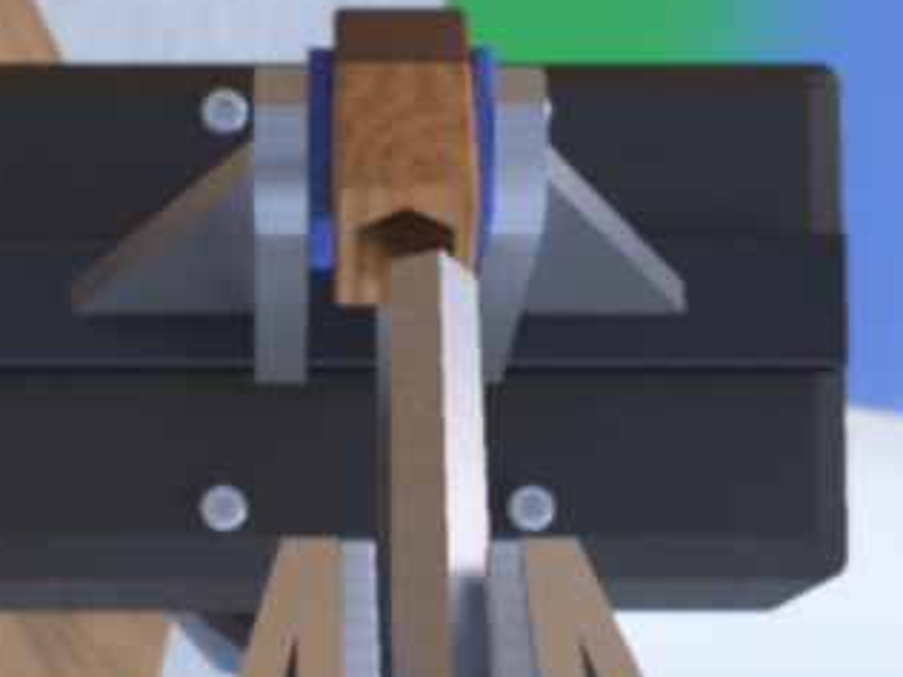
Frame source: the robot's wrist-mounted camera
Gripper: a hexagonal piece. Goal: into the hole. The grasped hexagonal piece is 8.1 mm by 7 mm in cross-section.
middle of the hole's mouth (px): (405, 250)
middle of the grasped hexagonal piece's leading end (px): (426, 289)
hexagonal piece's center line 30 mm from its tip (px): (432, 556)
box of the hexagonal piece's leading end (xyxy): [378, 250, 474, 326]
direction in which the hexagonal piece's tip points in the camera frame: [0.02, -0.73, 0.69]
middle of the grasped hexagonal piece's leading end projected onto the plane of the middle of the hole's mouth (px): (424, 238)
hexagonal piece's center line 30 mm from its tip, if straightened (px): (439, 580)

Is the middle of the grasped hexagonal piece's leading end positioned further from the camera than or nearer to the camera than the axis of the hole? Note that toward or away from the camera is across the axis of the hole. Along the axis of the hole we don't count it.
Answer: nearer

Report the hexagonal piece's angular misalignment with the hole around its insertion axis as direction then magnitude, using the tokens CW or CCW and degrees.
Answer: CW 13

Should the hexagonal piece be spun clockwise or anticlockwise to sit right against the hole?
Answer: anticlockwise

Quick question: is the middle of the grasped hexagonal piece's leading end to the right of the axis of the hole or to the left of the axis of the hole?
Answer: right

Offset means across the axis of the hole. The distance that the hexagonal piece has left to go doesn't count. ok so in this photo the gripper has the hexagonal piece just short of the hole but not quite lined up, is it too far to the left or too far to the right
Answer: too far to the right

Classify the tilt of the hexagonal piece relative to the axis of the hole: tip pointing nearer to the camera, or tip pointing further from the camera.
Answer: further

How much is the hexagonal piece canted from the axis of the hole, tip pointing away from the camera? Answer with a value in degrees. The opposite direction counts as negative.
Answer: 5

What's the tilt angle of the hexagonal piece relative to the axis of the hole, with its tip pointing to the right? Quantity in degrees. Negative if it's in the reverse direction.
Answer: 1
